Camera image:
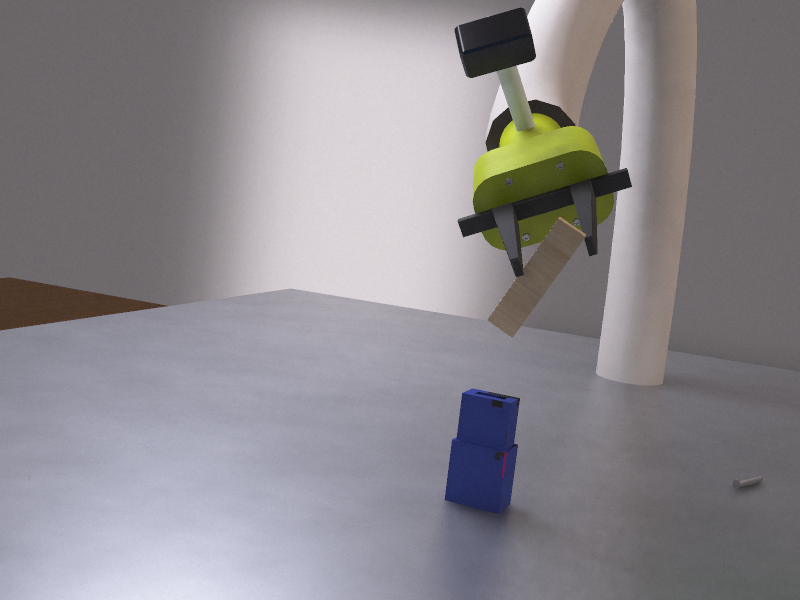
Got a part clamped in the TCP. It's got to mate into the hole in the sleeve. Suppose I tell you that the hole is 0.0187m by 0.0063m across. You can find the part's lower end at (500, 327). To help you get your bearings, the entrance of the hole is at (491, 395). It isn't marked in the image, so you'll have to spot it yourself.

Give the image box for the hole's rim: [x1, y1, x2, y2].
[474, 391, 507, 399]
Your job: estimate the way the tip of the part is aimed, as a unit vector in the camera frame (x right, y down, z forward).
[-0.50, 0.78, 0.38]
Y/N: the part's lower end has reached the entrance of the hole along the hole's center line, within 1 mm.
No
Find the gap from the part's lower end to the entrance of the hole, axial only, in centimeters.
4.04
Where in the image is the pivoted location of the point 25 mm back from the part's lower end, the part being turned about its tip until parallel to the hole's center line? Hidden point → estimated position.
(505, 285)
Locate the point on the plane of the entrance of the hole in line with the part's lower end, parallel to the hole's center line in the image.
(491, 395)
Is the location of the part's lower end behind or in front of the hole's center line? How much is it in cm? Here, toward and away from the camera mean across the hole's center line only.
Unclear from this view: somewhere between 0.10 cm in front and 1.10 cm behind. I'd look again from closer, or from another side.
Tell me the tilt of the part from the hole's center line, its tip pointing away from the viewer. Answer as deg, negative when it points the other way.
15
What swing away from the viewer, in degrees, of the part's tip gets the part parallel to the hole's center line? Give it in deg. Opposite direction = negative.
-15
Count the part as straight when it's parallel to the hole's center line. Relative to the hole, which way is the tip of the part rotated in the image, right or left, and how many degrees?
Left, 26 degrees
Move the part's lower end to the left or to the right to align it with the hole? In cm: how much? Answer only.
0.03 cm left
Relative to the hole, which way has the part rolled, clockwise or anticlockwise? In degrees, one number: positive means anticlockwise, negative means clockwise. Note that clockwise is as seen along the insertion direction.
12
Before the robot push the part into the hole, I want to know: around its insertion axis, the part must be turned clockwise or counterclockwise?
Clockwise
